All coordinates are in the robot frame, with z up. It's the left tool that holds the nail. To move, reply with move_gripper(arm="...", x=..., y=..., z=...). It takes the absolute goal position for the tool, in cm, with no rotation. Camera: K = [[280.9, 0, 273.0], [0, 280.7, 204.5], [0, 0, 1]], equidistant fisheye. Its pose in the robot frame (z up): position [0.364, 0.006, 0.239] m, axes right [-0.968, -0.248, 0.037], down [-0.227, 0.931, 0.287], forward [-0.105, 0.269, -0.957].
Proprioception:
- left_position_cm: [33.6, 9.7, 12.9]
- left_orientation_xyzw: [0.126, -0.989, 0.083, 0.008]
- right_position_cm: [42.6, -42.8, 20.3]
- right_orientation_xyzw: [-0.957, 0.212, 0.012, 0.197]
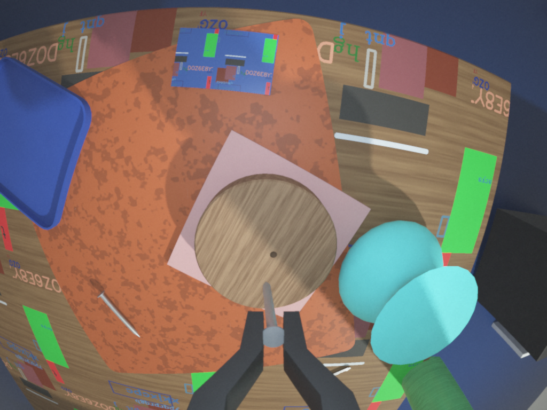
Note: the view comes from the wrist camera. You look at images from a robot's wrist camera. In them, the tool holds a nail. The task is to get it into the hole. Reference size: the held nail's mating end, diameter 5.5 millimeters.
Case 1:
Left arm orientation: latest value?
[0.126, -0.989, 0.083, 0.008]
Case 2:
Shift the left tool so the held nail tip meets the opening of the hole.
move_gripper(arm="left", x=32.9, y=9.5, z=8.7)
